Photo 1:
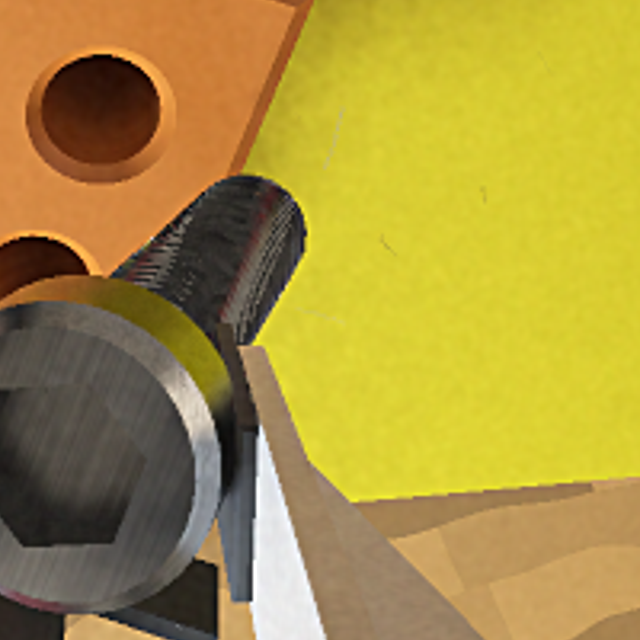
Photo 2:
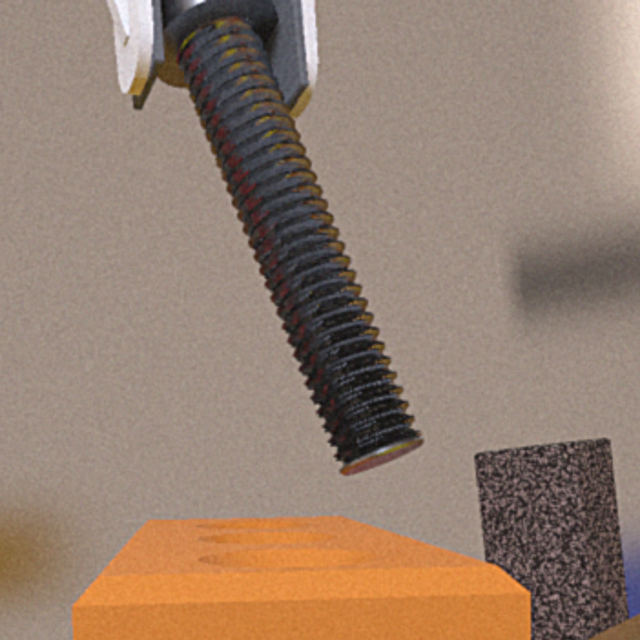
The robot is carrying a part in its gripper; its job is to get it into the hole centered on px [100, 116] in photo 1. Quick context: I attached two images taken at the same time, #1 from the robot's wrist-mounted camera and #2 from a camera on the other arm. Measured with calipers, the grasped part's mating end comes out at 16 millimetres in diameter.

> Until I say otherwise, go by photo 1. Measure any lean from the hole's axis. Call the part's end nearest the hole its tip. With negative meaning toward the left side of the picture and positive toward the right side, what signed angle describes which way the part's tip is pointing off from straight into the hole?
+12.6°
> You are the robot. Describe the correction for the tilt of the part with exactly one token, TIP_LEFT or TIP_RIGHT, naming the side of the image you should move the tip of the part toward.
TIP_LEFT
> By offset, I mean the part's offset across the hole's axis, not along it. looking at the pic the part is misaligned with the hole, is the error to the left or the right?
to the right
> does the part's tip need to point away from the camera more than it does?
no
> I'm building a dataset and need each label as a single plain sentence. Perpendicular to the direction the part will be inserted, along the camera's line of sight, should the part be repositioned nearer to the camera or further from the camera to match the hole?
It should be repositioned nearer to the camera.
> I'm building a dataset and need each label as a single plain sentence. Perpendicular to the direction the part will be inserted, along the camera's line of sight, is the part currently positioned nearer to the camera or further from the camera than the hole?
It is positioned further from the camera.
